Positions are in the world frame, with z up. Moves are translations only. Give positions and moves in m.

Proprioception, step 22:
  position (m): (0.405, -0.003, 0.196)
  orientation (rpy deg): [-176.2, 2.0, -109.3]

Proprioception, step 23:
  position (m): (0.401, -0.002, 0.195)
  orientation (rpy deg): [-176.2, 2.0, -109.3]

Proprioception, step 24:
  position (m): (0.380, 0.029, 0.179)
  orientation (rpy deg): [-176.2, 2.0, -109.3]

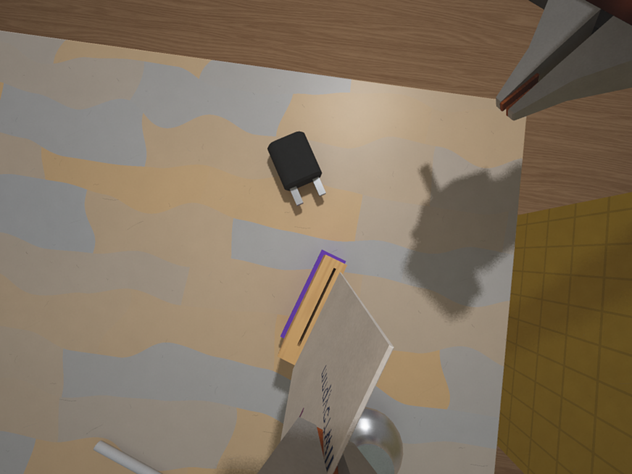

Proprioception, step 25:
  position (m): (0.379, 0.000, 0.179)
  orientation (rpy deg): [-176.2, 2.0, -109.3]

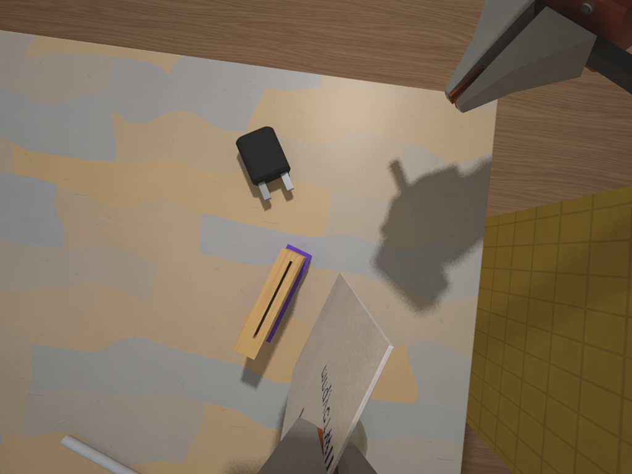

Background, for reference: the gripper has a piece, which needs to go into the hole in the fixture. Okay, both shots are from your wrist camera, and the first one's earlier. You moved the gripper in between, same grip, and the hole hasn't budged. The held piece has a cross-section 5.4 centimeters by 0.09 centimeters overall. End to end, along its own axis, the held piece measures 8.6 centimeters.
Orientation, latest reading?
[-176.2, 2.0, -109.3]
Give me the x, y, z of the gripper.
(0.379, 0.000, 0.179)
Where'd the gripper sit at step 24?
(0.380, 0.029, 0.179)
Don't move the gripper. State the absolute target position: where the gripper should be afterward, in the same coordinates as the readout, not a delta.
(0.379, 0.000, 0.179)
